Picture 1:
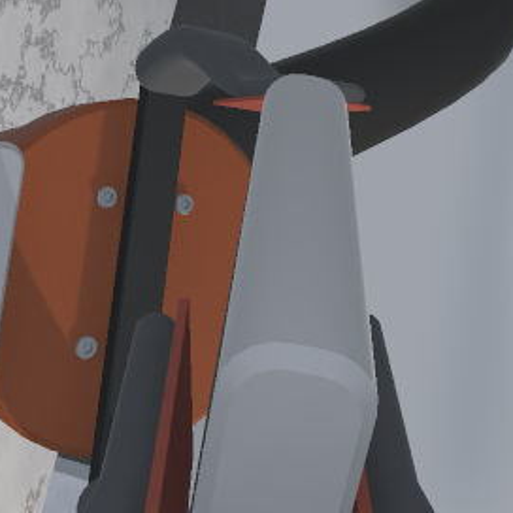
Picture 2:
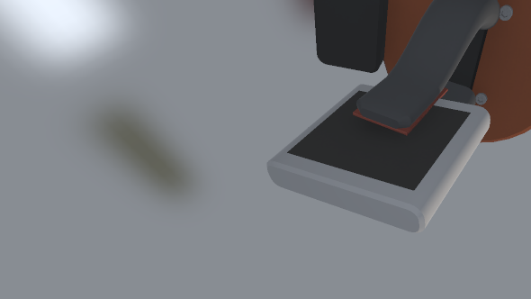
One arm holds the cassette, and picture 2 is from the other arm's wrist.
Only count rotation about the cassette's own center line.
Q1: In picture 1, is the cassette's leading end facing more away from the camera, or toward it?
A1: away

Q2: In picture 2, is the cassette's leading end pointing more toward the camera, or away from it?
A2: toward

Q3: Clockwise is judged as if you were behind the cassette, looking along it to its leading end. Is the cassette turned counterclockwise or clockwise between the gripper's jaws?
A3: clockwise

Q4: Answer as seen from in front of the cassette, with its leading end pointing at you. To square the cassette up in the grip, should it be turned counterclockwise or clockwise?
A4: clockwise

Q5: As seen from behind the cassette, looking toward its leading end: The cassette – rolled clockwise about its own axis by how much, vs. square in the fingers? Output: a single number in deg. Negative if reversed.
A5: 9
